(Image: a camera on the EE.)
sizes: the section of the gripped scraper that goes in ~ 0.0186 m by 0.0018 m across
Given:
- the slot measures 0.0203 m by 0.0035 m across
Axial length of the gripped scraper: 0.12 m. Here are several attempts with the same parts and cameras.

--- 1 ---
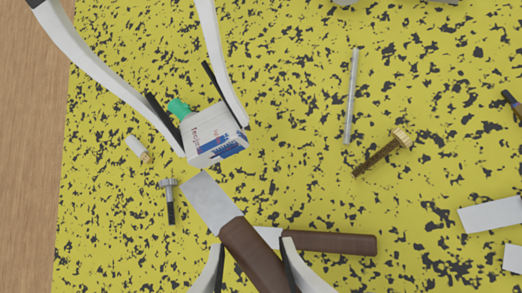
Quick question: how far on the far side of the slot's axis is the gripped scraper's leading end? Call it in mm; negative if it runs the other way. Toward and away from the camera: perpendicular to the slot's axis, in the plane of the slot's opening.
12.1
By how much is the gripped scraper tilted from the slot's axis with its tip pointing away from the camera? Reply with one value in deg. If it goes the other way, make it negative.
17
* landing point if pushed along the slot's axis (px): (190, 170)

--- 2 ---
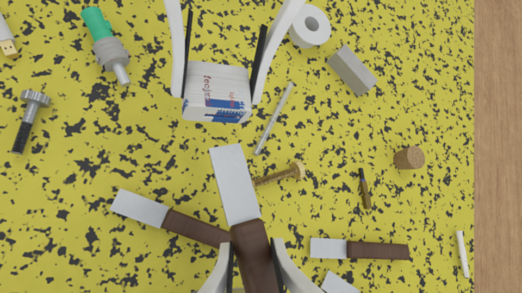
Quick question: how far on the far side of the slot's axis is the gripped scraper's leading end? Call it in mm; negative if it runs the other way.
2.5
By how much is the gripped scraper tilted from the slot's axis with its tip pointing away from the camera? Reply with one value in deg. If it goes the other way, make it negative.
-4
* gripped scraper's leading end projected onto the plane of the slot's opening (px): (222, 118)

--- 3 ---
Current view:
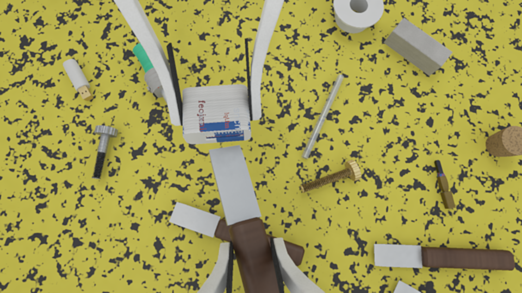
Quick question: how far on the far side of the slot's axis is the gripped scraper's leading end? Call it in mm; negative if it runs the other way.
2.5
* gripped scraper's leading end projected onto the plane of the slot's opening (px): (224, 139)

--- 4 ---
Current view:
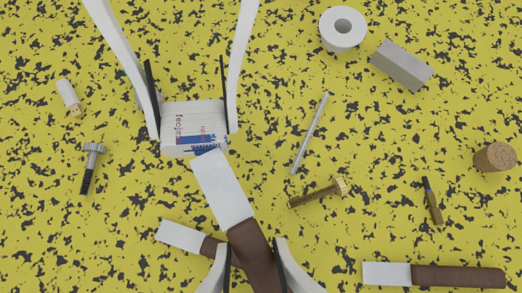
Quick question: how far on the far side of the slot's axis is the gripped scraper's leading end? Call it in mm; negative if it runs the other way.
-4.6
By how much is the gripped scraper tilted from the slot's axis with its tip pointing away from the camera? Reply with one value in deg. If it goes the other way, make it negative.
-3
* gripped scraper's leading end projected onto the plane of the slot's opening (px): (204, 147)

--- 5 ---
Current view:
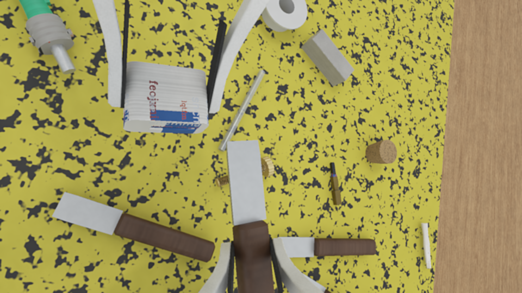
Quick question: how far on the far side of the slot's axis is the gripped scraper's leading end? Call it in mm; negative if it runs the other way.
10.7
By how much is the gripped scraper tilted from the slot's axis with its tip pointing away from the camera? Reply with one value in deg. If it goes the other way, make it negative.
-8
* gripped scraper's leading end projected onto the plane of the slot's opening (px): (241, 131)

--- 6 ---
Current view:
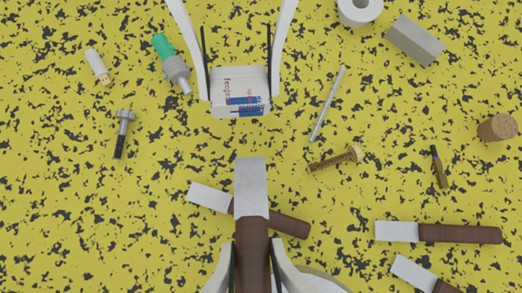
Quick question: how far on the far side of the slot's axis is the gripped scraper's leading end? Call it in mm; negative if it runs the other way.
6.2
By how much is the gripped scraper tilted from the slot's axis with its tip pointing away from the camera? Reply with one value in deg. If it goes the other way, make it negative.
20
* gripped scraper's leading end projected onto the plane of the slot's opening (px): (246, 115)
